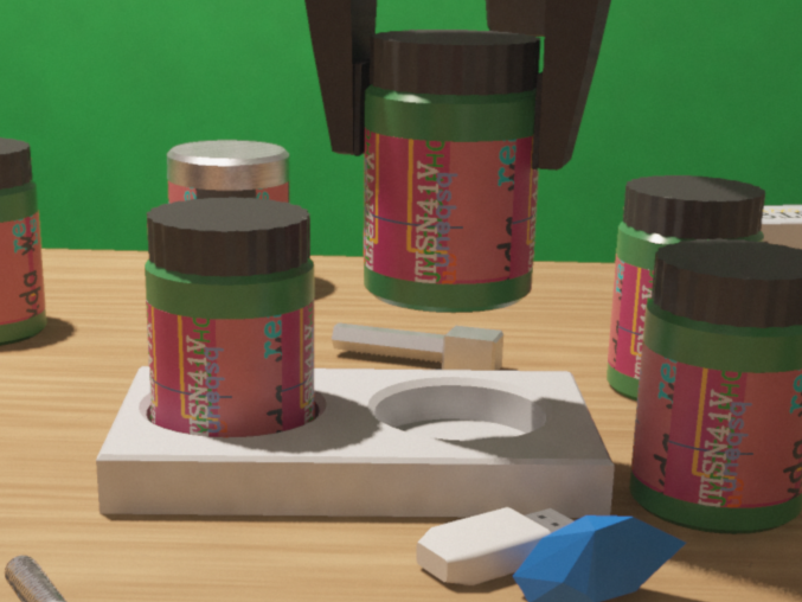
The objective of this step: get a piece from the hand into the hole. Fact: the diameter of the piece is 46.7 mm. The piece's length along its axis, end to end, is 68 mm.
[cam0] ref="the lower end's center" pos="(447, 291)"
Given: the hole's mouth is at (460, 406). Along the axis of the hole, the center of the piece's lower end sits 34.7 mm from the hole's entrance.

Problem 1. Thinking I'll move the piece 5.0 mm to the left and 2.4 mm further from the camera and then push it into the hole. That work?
Not yet. That move goes the wrong way. Shift the piece 5.0 mm to the right and 2.4 mm further from the camera. Then slide it straight in.
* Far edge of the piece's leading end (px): (448, 272)
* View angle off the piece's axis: 75 degrees
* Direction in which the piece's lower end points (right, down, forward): [-0.02, 0.93, 0.37]
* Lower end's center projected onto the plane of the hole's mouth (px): (443, 408)
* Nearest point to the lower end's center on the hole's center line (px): (465, 290)
